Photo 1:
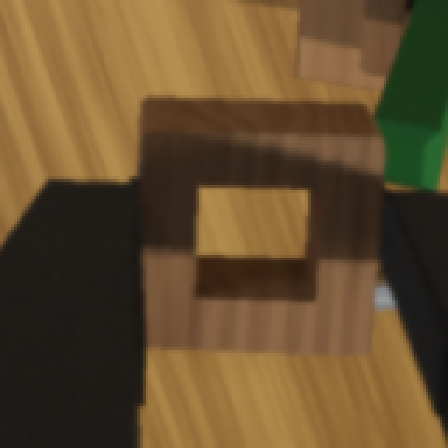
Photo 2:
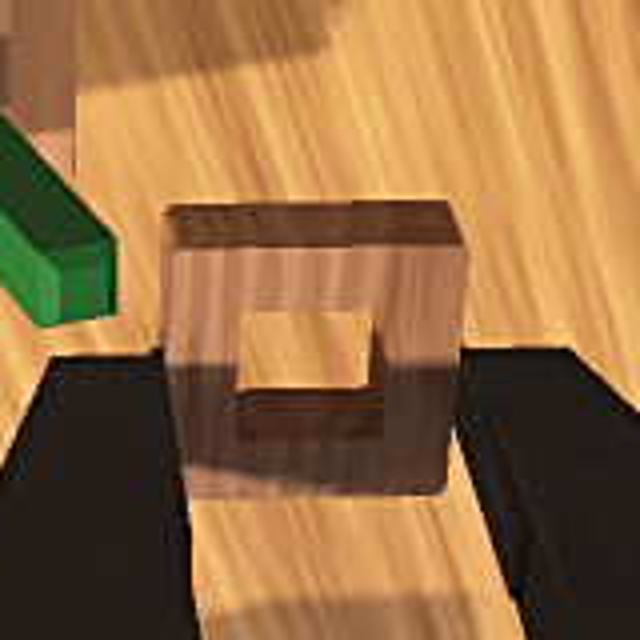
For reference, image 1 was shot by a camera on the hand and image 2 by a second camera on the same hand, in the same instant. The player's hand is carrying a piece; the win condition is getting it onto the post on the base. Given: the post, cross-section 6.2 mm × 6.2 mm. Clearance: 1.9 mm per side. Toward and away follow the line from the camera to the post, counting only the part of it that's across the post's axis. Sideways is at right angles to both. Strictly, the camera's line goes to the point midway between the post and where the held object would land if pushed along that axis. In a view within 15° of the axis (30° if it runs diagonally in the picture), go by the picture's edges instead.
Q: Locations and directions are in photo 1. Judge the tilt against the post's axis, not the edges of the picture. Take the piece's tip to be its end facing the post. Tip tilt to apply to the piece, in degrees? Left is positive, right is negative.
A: -18.3°

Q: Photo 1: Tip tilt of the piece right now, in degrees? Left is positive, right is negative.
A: +18.3°

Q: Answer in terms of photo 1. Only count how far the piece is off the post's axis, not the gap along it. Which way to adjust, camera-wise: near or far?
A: Near.

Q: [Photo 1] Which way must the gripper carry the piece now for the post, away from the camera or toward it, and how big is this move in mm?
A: Toward the camera, 3.9 mm.

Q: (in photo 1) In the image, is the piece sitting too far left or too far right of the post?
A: Left

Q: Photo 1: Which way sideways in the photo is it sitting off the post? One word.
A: left

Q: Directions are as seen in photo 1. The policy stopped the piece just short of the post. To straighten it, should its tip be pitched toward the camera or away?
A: Its tip should be pitched toward the camera.

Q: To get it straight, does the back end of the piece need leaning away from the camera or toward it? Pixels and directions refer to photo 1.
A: Away from the camera

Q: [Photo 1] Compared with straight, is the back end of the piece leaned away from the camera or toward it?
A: Toward the camera
